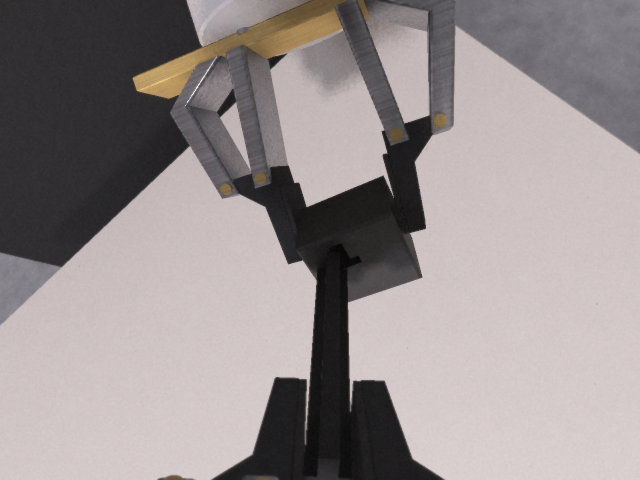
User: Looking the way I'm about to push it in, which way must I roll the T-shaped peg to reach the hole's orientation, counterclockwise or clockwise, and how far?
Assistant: Counterclockwise, 28°.
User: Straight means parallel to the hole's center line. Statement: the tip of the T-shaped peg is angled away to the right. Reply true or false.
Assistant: true
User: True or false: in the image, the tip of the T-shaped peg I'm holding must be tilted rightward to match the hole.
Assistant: False
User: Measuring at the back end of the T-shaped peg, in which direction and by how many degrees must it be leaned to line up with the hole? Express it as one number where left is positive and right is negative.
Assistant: -2°
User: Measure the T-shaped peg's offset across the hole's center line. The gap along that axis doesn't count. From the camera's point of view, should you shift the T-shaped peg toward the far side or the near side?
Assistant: The near side
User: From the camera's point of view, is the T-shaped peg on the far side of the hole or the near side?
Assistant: The far side
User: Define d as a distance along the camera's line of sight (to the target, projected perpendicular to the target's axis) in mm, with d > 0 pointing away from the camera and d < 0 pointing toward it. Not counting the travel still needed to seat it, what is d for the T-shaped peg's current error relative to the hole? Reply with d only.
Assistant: 2.9
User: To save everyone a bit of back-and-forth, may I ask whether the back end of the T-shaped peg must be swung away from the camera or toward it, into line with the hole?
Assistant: Away
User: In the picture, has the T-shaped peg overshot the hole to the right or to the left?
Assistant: It has overshot to the left.
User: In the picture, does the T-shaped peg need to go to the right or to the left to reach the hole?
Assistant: It needs to go to the right.
